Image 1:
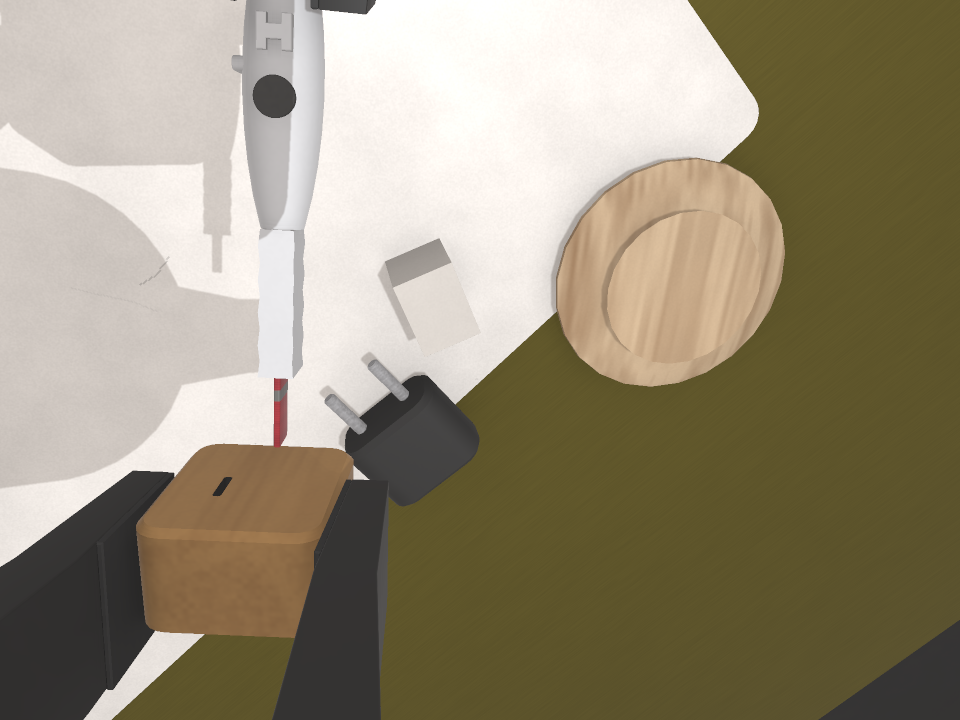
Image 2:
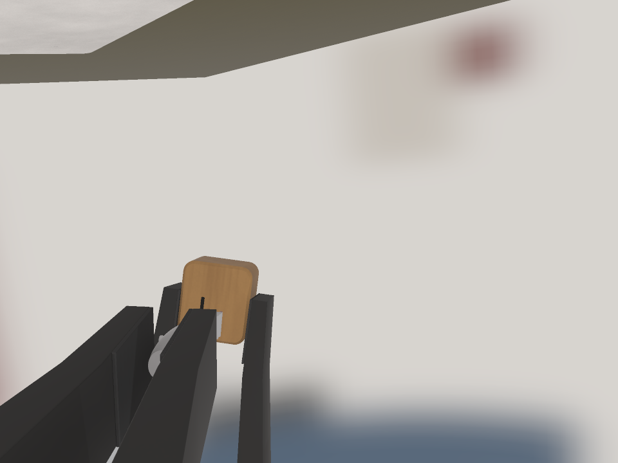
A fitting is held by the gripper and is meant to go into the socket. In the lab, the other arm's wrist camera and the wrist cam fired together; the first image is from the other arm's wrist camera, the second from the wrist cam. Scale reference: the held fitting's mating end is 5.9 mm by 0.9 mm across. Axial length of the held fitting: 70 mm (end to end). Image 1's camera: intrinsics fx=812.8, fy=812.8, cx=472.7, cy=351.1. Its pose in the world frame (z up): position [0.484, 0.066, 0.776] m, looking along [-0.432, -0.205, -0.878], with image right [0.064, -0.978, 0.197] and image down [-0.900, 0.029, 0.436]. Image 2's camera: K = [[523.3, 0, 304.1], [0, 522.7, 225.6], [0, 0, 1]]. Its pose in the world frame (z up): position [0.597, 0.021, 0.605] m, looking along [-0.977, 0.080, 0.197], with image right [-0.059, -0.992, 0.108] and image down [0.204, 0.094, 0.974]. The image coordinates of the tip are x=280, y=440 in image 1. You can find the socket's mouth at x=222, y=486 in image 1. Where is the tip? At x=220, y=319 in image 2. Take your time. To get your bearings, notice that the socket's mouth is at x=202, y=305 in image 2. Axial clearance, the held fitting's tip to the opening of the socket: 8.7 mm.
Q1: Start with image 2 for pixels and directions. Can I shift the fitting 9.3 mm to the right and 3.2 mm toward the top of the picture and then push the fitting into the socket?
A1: No. That move goes the wrong way. Tilt the fitting's rear end 5° toward the bottom of the picture, pivoting on its tip. Turn it 3° clockwise, as seen from its rear end. Move the fitting 9.3 mm to the left and 3.2 mm toward the top of the picture. Then guide it straight in.
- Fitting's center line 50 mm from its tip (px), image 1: x=283, y=81
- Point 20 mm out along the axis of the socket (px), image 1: x=214, y=360
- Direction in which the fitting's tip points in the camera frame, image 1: [-0.06, 0.98, 0.21]
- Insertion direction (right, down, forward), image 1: [-0.03, 0.95, 0.30]
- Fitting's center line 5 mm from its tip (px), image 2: x=217, y=321
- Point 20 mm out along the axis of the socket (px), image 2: x=186, y=317
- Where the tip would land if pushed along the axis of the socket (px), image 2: x=226, y=313
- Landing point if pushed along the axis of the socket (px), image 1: x=282, y=495

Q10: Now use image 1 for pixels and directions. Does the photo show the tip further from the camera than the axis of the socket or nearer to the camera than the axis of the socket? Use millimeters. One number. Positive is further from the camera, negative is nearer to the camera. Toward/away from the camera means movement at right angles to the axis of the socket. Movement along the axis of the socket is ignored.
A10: -4.7
